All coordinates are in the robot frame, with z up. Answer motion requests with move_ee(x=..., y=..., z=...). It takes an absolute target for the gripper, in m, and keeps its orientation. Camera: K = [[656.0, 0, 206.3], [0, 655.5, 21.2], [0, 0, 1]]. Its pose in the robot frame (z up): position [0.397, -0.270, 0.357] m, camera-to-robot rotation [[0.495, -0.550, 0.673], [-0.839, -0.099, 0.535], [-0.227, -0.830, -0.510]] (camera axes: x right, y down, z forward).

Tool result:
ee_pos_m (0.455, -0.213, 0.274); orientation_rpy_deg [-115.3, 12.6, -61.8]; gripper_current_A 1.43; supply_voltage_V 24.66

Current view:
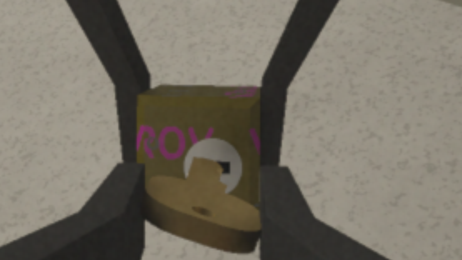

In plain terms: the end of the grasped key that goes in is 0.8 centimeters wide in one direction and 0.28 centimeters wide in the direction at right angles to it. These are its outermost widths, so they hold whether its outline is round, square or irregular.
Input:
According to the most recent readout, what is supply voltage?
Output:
24.66 V
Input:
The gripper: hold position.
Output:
move_ee(x=0.455, y=-0.213, z=0.274)
